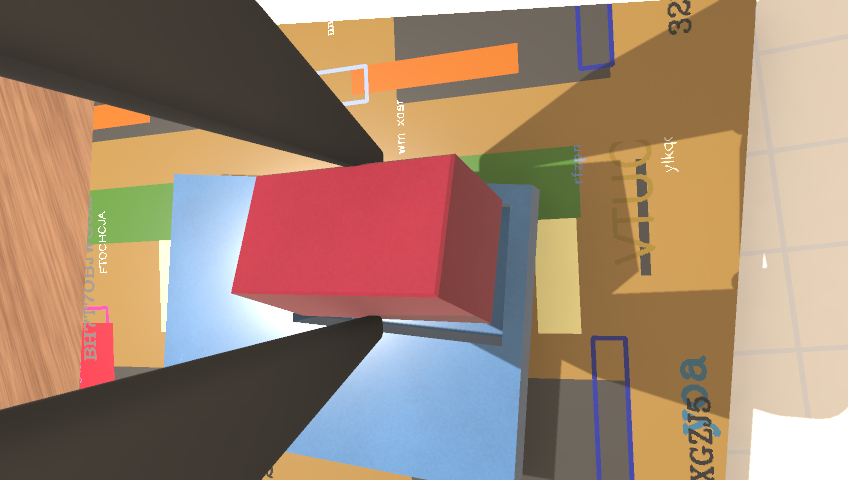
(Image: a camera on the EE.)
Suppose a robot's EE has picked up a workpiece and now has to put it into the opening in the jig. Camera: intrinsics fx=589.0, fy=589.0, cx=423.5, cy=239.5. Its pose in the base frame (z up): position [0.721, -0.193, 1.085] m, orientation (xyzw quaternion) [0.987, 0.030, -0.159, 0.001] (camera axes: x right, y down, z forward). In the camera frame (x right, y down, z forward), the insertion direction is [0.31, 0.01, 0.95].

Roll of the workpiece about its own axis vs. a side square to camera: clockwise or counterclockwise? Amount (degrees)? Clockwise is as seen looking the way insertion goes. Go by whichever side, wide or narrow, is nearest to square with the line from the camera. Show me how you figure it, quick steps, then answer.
Across its leading end, its midline runs from (390, 317) to (405, 210)
Square to the camera, that would run from (371, 311) to (424, 213)
So it's rolled about 24° counterclockwise
Answer: 24 deg counterclockwise
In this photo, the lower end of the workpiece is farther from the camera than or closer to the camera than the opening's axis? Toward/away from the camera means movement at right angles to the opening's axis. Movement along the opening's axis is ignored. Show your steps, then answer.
Leading end at (398, 262), opening at (394, 266)
Gap along the axis ≈ 12.0 mm
Pushed straight in, it lands at (413, 260)
Its miss has a component of 18.7 px closer to the camera
Scale that way ≈ 3.28 px/mm
Offset = 18.7 / 3.28 = 5.7 mm
Answer: closer
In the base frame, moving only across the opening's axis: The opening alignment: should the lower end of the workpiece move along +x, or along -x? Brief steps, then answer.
Move down in the image ≈ 1.2 mm, along [0.16, -0.99, 0.00]
Move farther from the camera ≈ 5.7 mm, along [-0.99, -0.16, 0.00]
x: 1.2 × 0.16 + 5.7 × -0.99 = -5.5 mm
Answer: -x
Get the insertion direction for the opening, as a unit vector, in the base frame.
[0.00, 0.00, -1.00]
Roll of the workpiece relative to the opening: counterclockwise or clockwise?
counterclockwise
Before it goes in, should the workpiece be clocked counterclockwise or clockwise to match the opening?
clockwise
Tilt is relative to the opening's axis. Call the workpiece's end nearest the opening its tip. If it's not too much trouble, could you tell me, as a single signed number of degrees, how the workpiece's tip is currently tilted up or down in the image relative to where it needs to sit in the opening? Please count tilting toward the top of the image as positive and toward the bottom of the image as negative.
-18°
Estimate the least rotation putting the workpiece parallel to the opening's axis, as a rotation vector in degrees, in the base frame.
[17, 12, 0]
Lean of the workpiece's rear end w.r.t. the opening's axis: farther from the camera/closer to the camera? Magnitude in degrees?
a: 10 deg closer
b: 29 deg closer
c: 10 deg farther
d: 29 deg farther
c
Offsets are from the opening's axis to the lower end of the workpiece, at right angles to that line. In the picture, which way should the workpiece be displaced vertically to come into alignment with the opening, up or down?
Down
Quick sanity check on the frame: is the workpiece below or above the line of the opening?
Above
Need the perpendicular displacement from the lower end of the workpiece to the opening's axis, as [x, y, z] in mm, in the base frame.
[-5.4, -2.0, 0.0]
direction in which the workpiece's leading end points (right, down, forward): [0.47, 0.30, 0.83]
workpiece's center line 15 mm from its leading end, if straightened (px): (376, 263)
